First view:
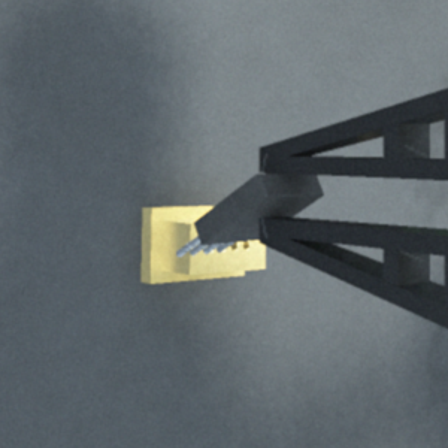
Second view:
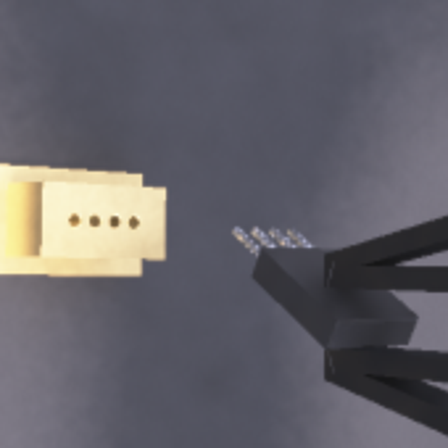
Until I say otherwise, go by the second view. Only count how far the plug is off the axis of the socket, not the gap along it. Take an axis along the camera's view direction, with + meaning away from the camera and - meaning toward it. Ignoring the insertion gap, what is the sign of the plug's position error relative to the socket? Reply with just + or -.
+

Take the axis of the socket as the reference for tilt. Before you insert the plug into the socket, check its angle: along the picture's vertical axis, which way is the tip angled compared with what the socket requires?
Up

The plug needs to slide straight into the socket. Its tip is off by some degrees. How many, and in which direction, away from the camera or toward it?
3.0 degrees, away from the camera.

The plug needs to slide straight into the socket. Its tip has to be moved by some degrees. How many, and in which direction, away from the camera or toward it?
3.0 degrees, toward the camera.

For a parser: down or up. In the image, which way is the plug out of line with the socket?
down

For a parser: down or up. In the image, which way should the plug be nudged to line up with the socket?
up
